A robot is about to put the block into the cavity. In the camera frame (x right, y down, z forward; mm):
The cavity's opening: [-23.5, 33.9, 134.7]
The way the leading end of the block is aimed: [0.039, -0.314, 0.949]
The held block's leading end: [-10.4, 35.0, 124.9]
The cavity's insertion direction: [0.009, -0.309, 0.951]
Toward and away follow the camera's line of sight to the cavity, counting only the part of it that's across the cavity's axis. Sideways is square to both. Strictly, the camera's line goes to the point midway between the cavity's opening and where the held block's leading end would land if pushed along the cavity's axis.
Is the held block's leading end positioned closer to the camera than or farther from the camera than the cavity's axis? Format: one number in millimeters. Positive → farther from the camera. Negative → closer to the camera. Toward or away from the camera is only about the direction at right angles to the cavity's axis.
-5.0
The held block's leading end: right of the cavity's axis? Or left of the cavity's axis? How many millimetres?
Right, 12.4 mm
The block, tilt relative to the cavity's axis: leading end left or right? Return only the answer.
Right
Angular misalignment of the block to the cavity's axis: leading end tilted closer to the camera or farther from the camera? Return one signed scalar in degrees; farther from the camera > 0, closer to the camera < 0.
-0.7
